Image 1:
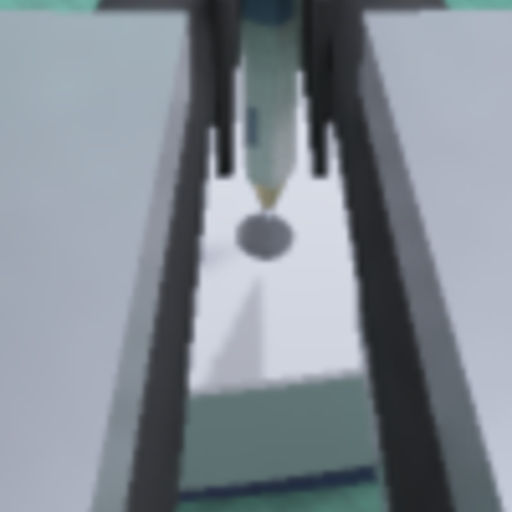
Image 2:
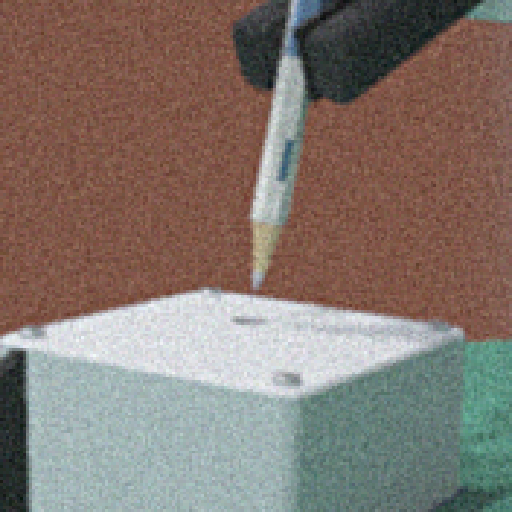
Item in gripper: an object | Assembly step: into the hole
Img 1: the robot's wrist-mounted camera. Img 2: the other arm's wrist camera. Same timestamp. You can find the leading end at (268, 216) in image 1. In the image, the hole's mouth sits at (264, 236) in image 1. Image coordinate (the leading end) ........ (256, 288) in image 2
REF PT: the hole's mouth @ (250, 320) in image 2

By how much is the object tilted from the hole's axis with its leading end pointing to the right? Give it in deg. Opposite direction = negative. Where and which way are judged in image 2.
-9
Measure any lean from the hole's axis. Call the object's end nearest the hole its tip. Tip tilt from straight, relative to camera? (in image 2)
2° toward the camera.
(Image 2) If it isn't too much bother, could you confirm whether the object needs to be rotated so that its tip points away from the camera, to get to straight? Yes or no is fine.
Yes
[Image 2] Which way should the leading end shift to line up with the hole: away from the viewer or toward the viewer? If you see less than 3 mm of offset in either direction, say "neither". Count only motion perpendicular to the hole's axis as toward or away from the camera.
neither
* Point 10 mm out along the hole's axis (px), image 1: (270, 195)
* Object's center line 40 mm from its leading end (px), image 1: (269, 48)
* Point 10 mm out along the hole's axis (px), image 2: (252, 273)
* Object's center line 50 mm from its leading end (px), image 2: (301, 50)
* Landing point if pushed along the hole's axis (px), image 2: (255, 320)
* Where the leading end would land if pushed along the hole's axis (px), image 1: (263, 242)
